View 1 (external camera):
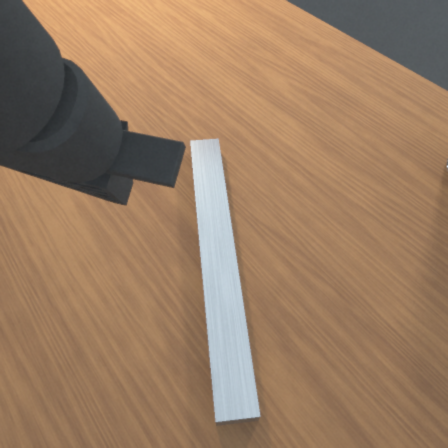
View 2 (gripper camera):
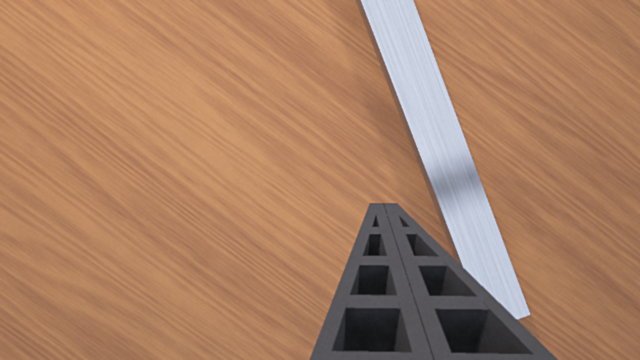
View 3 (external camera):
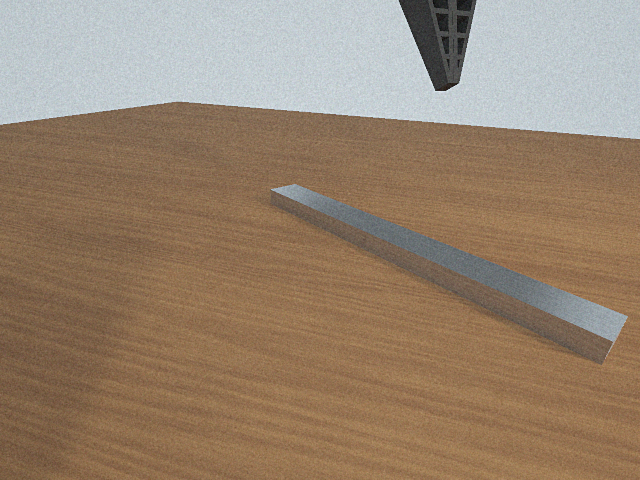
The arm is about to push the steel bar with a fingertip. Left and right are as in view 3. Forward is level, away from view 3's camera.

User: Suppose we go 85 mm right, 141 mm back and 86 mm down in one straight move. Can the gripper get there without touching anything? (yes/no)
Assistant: yes
